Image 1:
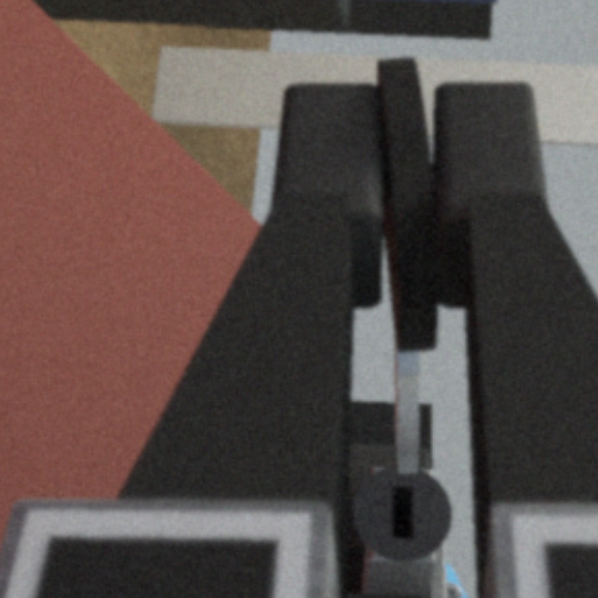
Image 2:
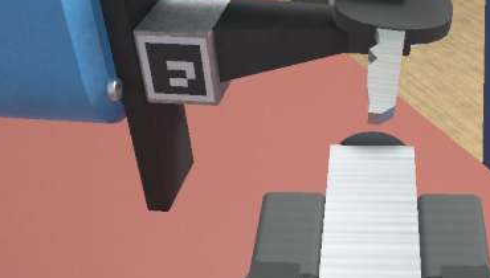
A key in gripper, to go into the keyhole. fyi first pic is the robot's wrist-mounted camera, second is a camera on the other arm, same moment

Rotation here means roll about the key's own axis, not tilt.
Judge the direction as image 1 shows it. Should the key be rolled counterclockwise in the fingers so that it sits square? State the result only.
No
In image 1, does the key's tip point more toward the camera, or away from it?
Away
